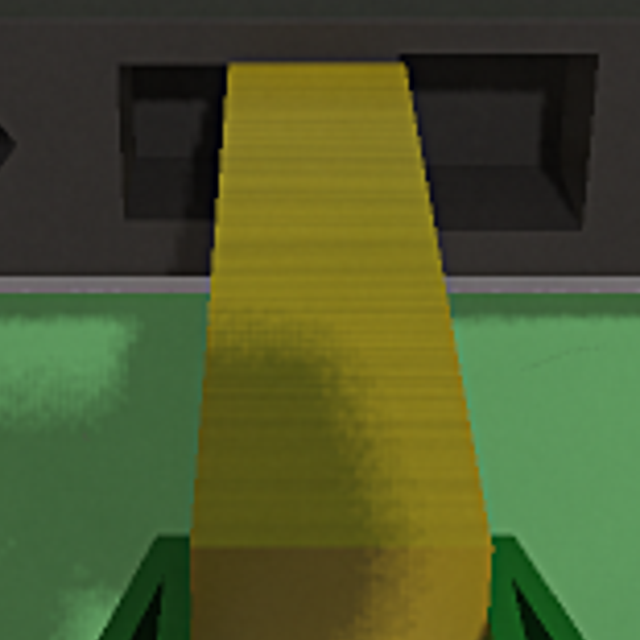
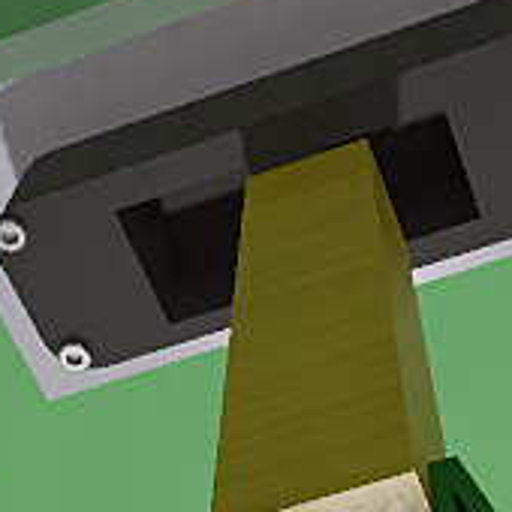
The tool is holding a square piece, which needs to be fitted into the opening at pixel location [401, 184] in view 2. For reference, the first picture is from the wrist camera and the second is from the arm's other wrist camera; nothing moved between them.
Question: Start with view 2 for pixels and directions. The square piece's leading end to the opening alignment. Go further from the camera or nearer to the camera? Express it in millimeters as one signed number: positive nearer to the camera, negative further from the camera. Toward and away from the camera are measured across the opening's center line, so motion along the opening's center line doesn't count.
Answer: 4
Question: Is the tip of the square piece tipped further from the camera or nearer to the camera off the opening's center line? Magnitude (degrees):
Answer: 1 degree further
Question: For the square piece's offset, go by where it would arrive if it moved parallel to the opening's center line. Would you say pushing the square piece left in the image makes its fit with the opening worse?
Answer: Yes
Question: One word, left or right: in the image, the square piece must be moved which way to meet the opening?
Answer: right
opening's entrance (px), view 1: x=207, y=144
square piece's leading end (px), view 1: x=315, y=142
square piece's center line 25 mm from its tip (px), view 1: x=319, y=233
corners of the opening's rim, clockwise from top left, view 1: x=116, y=64, x=294, y=64, x=293, y=220, x=123, y=220
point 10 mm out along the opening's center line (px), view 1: x=204, y=177
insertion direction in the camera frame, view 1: [0.00, -0.40, 0.92]
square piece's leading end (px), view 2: x=327, y=212
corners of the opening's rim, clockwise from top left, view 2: x=320, y=149, x=444, y=107, x=481, y=218, x=362, y=256
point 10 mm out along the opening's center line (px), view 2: x=406, y=207
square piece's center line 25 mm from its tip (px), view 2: x=331, y=276
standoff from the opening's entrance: 0 mm
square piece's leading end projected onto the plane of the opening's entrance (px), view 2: x=327, y=211
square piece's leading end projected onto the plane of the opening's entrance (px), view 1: x=315, y=141
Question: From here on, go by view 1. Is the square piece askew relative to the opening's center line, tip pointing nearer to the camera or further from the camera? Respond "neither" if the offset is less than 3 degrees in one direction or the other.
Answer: neither
